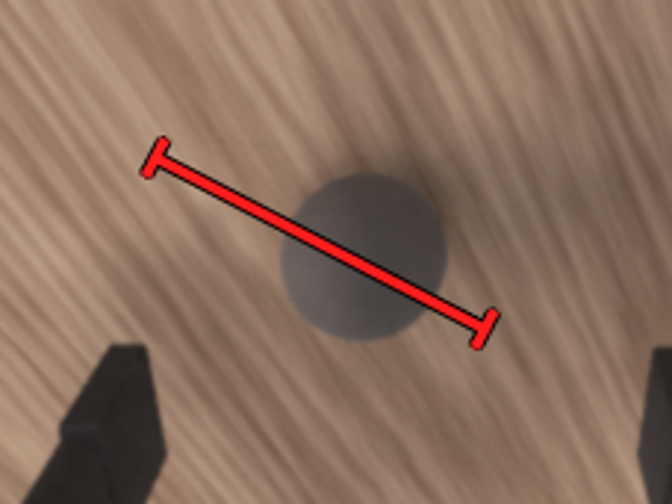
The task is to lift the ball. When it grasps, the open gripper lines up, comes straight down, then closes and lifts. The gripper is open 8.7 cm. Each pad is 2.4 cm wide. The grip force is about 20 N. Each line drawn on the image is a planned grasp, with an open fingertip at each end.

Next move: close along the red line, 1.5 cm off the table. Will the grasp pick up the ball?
Yes
